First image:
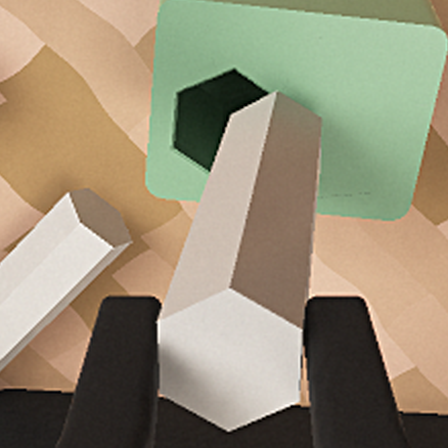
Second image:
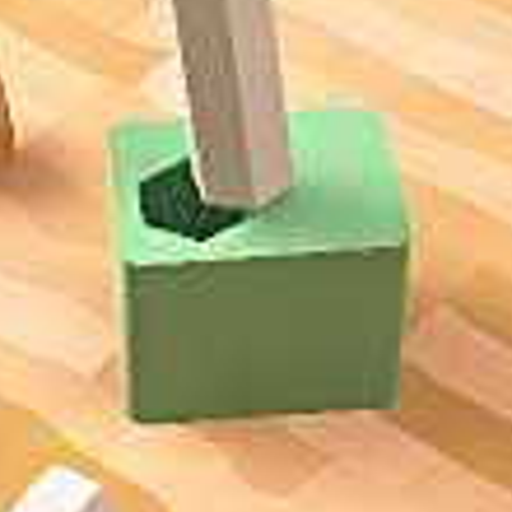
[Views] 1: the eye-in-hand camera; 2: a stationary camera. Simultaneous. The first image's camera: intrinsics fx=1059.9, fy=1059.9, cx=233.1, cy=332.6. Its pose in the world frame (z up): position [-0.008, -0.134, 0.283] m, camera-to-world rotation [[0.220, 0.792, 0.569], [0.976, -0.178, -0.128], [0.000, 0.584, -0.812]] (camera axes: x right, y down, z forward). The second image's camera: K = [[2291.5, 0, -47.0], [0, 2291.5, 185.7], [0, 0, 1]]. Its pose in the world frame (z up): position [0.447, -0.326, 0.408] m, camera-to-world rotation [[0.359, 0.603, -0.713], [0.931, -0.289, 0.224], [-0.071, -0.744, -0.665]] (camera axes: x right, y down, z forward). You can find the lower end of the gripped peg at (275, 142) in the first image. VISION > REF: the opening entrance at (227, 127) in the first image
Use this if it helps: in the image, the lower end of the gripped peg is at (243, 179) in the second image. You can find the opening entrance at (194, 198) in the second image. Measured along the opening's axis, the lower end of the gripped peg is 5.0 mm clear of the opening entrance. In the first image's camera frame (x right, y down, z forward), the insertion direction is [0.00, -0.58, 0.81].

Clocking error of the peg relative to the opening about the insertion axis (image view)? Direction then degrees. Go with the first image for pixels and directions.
CCW 6 deg

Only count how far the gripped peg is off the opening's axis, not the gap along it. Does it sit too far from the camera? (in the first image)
Yes.

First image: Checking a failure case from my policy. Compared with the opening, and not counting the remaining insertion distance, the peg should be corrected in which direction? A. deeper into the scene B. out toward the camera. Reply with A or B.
B

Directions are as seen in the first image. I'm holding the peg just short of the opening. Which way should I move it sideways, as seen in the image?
Left.

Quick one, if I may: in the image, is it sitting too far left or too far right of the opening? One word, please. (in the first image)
right

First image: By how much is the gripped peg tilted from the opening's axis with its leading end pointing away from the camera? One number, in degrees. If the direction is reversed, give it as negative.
8

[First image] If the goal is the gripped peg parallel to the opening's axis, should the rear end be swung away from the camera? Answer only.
yes

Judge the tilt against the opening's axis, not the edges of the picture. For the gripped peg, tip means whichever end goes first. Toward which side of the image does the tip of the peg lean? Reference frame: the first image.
Right

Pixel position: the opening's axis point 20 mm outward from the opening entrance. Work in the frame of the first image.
(227, 166)

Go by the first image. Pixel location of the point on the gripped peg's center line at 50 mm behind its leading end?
(258, 224)

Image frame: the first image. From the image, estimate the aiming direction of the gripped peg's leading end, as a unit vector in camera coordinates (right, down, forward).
[0.10, -0.47, 0.88]

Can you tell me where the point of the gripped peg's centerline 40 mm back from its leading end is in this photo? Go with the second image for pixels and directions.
(222, 31)

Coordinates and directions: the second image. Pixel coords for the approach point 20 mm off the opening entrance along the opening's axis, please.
(194, 132)

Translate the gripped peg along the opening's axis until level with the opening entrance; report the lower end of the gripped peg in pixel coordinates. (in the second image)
(243, 195)

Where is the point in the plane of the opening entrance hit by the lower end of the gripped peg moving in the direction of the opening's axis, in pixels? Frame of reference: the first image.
(275, 132)

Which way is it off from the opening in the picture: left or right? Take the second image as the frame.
Right

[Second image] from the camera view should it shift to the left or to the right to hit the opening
to the left

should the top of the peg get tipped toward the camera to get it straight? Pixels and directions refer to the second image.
yes

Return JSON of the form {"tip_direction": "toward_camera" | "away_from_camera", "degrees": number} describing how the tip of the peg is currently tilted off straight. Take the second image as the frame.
{"tip_direction": "toward_camera", "degrees": 6}
